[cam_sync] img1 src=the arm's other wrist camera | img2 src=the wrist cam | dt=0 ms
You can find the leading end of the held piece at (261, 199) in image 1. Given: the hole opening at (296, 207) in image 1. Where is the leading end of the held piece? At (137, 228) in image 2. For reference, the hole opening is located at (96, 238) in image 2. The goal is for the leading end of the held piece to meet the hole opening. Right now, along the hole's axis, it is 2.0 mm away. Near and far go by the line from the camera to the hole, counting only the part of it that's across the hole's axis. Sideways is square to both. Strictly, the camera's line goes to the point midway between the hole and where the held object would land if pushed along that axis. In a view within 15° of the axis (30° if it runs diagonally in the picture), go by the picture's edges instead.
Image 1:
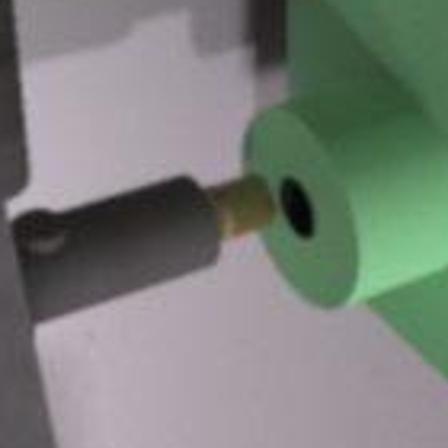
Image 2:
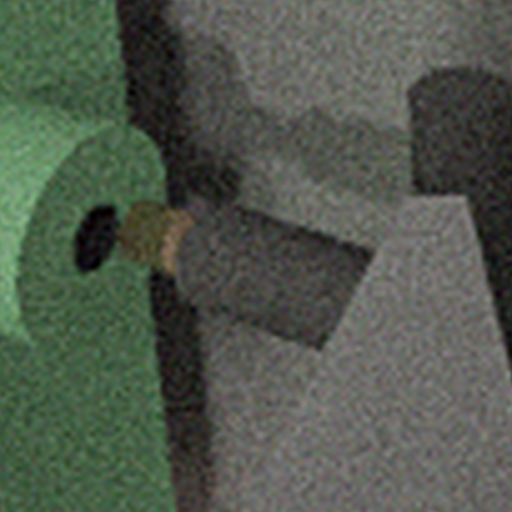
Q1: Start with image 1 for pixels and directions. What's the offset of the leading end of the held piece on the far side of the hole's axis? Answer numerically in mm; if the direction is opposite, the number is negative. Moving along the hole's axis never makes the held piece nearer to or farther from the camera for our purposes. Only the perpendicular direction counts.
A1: 1.8
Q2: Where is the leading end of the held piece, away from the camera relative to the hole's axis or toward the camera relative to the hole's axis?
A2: away
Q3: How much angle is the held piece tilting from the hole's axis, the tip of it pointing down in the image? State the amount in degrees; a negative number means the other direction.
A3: 1
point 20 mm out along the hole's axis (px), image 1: (89, 279)
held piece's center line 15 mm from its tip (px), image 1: (108, 248)
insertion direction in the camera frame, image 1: [0.90, -0.22, 0.37]
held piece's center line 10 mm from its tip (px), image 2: (243, 264)
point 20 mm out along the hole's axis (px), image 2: (317, 307)
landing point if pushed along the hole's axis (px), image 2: (116, 222)
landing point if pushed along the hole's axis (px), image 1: (281, 192)
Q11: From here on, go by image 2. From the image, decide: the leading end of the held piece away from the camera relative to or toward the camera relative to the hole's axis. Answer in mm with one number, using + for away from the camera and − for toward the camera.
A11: 1.8
